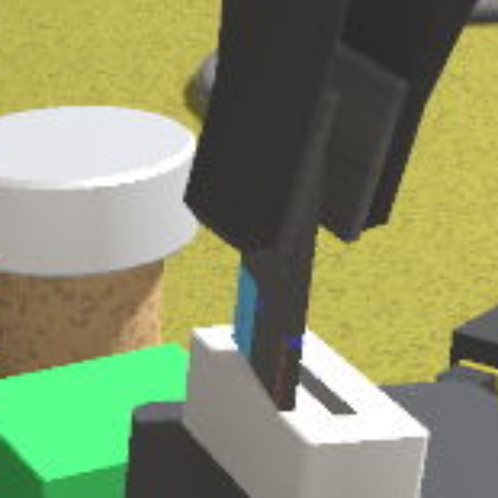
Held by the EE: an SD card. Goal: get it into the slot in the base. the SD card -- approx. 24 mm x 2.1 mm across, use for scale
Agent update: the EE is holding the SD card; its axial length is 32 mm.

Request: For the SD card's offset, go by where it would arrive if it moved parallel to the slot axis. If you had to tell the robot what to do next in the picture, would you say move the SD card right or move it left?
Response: I'd say move it right.
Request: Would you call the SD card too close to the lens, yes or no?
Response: Yes
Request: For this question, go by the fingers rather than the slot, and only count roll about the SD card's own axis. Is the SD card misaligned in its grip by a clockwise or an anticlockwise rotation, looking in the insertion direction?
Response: Clockwise
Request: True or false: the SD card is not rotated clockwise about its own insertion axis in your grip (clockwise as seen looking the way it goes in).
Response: False
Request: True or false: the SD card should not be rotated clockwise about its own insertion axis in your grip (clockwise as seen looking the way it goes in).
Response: True
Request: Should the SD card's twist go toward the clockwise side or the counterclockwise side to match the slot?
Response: counterclockwise
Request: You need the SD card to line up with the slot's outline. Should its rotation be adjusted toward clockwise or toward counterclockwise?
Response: It should be adjusted toward counterclockwise.
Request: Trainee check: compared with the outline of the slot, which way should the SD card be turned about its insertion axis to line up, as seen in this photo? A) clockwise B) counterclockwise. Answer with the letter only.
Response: B
